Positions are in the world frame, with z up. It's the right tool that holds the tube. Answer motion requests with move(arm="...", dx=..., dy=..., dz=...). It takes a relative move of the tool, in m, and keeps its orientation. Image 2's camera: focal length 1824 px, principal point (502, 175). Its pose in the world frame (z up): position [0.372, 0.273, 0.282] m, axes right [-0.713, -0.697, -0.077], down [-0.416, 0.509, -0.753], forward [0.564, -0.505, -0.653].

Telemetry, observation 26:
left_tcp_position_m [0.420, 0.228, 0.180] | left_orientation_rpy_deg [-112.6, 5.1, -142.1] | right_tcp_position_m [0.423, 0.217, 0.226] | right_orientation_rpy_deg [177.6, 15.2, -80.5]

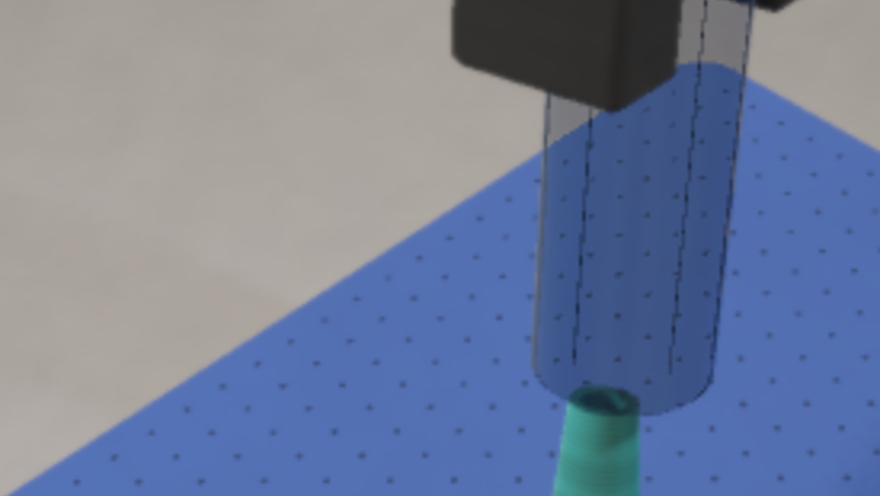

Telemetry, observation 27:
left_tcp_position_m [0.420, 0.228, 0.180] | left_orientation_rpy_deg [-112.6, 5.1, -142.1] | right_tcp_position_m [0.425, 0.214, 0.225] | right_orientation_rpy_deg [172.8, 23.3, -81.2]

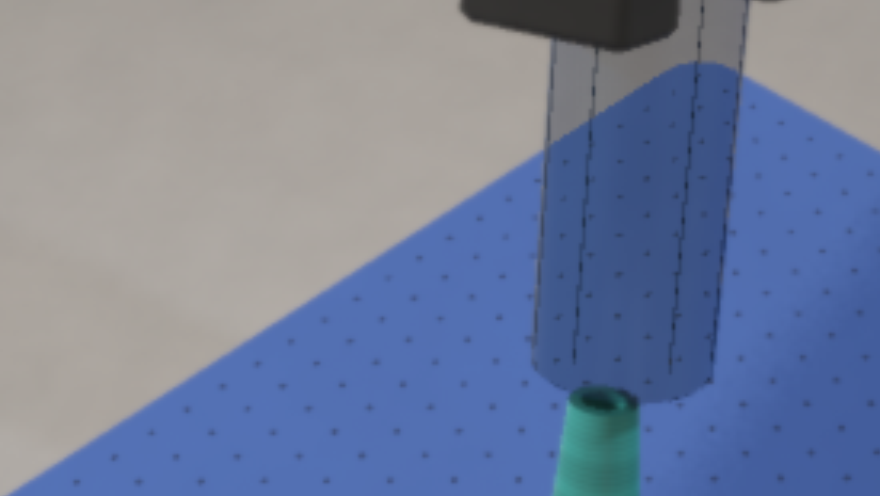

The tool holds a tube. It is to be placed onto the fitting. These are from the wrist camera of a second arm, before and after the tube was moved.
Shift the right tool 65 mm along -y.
move(arm="right", dx=0.000, dy=-0.065, dz=0.000)
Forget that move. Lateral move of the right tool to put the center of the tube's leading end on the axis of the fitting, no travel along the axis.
move(arm="right", dx=0.000, dy=0.001, dz=0.000)
